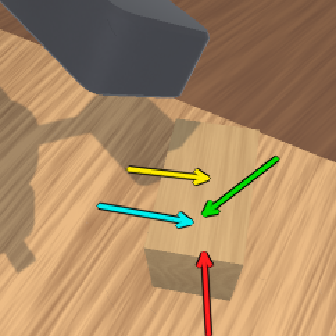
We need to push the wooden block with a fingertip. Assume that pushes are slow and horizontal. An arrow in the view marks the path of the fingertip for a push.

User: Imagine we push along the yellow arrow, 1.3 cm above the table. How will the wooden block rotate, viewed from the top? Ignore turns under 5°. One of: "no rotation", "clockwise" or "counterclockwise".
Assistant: clockwise
